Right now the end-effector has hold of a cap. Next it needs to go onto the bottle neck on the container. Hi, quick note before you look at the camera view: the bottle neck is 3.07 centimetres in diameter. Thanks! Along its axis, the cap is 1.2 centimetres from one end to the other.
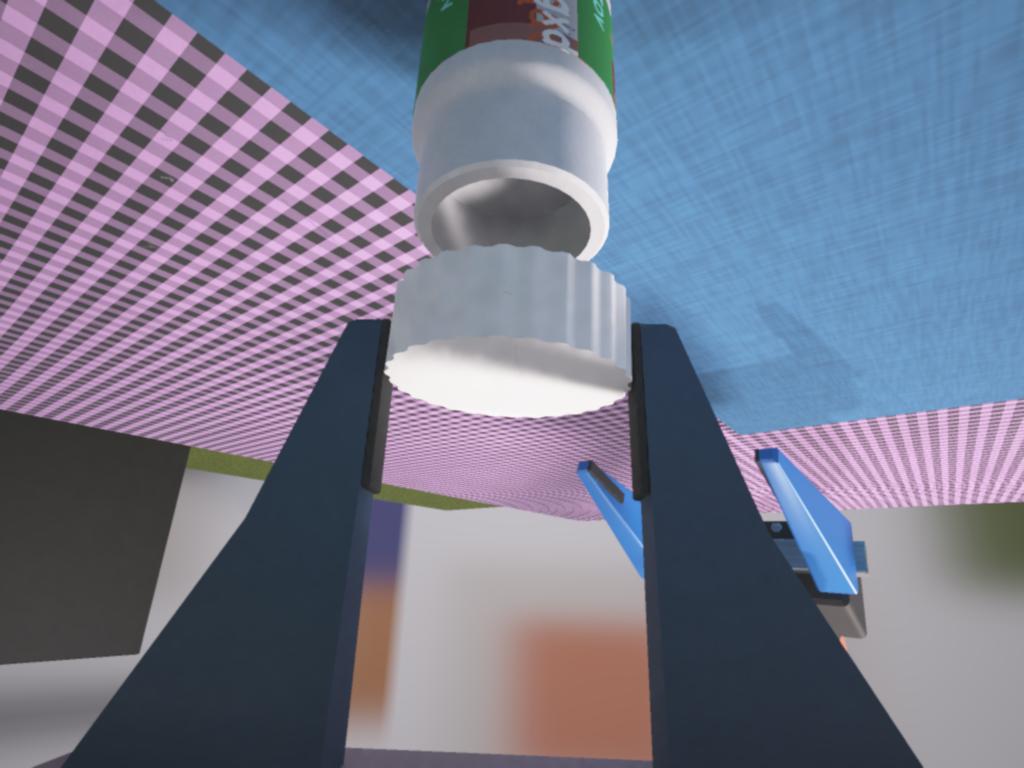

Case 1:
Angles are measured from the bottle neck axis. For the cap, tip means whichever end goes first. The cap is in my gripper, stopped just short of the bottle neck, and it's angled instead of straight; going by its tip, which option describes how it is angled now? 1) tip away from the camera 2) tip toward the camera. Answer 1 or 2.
2

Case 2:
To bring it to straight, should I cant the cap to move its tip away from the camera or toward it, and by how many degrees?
Tip away from the camera, 2°

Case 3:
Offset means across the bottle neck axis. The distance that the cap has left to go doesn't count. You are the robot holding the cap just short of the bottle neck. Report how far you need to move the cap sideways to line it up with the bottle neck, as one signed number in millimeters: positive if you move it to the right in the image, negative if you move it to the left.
-0.6 mm

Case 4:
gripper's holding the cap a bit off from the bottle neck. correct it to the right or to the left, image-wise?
to the left

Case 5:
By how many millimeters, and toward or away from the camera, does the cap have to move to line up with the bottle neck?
1.4 mm toward the camera.

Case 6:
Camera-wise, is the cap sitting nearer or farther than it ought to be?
farther
